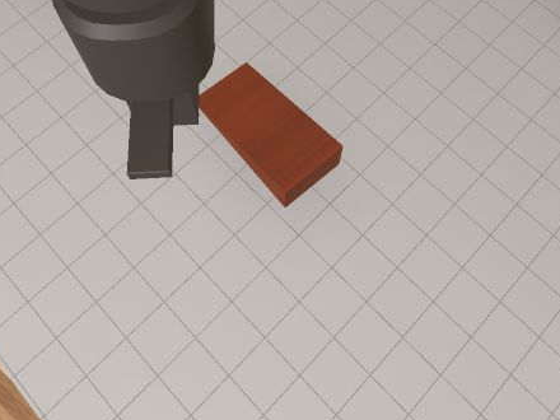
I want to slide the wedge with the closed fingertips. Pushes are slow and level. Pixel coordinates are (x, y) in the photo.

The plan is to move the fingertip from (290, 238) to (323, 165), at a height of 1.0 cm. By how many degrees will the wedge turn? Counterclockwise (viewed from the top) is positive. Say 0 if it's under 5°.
26
